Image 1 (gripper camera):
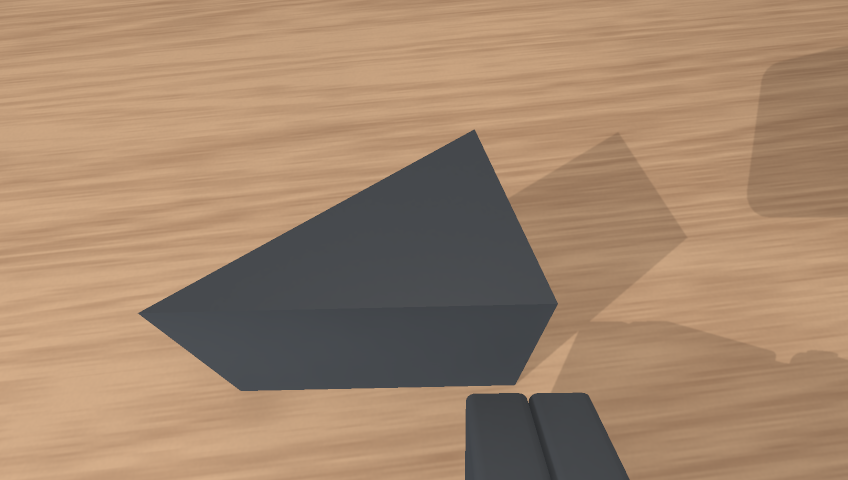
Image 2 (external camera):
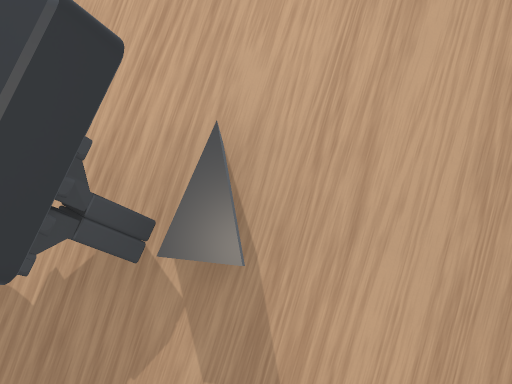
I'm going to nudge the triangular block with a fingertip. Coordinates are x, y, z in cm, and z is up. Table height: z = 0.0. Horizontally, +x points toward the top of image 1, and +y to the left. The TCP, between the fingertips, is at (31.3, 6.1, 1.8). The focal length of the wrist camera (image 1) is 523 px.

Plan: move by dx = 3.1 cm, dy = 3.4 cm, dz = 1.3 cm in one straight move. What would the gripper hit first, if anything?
The triangular block

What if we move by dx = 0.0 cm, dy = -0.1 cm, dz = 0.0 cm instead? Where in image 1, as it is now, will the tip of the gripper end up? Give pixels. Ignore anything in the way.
(528, 460)
